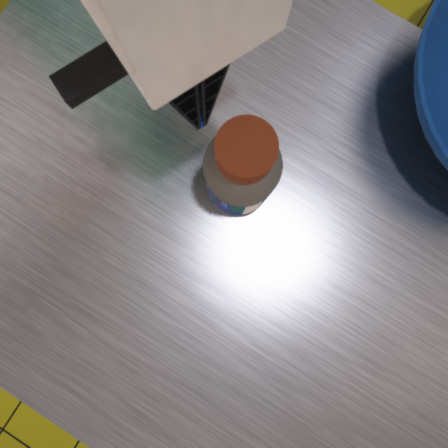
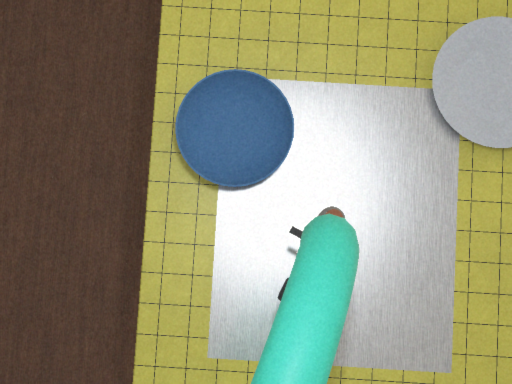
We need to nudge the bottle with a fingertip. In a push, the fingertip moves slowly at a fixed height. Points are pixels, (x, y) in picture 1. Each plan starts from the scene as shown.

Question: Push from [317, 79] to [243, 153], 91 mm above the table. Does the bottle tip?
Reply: Yes.

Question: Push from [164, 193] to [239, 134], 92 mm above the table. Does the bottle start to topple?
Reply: Yes.
